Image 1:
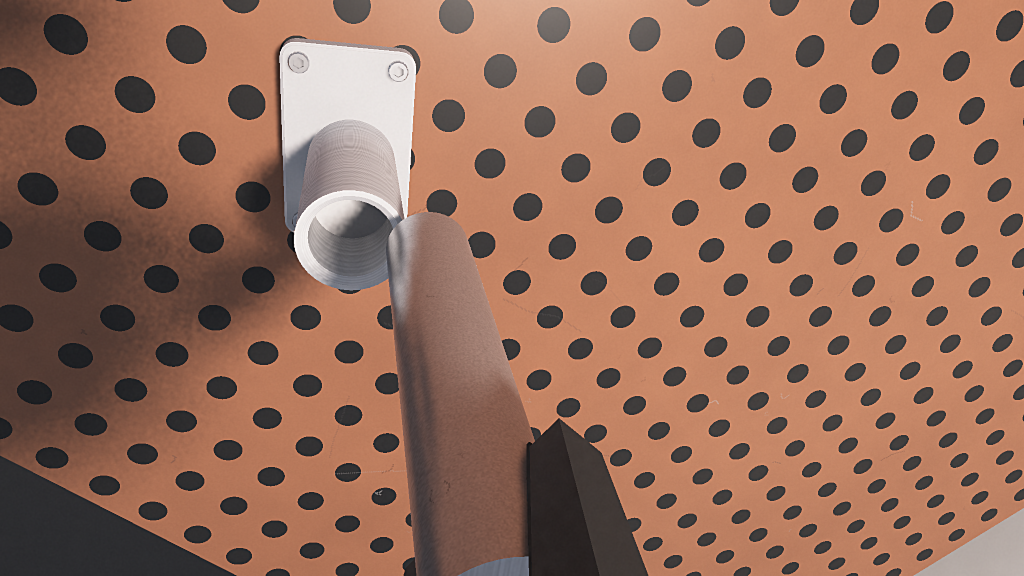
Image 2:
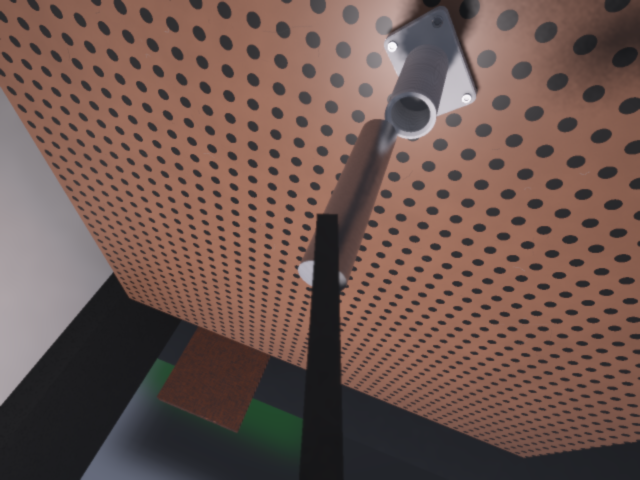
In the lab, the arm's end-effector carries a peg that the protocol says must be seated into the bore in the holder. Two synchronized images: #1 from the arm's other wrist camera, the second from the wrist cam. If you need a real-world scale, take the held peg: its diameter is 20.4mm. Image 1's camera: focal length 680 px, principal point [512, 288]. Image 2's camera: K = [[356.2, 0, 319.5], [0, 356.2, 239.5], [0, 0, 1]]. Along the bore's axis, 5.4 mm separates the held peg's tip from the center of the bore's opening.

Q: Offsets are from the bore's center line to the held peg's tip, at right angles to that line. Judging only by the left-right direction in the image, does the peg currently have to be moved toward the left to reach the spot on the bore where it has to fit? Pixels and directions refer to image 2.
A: No
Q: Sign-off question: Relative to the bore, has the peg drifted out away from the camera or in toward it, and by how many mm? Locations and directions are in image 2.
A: Out away from the camera, 13.4 mm
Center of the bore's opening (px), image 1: [351, 242]
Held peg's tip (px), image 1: [427, 250]
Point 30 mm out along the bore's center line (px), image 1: [351, 304]
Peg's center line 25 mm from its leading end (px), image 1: [438, 301]
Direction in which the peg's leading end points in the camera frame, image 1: [-0.20, -0.49, 0.85]
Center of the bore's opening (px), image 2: [409, 116]
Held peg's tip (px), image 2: [378, 135]
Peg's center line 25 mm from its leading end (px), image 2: [368, 162]
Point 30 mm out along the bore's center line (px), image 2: [399, 149]
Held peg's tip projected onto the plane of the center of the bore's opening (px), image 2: [380, 130]
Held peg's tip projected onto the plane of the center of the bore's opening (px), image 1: [425, 240]
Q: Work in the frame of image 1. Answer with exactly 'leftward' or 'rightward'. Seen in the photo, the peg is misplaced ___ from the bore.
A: rightward
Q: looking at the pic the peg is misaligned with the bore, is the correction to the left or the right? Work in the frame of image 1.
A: to the left
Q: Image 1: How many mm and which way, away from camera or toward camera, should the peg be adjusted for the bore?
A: 1.4 mm toward the camera.
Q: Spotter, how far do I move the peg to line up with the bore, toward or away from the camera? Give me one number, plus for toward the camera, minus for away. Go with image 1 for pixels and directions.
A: +1.4 mm
